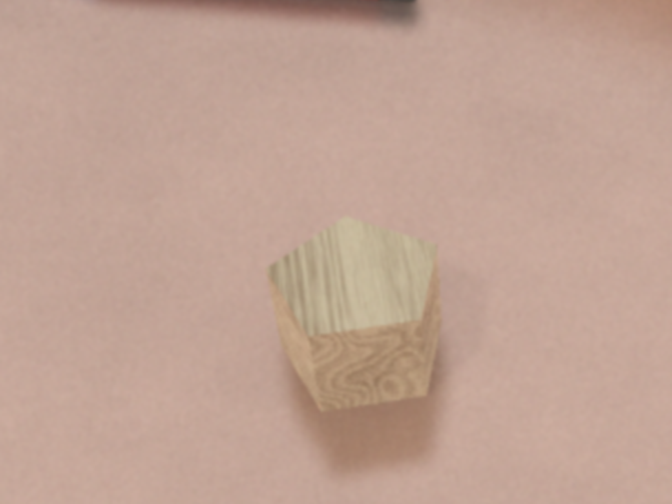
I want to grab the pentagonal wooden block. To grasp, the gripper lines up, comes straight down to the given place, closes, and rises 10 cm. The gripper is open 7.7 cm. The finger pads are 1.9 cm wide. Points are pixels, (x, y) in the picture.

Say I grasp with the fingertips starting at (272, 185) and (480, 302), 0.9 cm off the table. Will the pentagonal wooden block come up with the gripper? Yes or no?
No
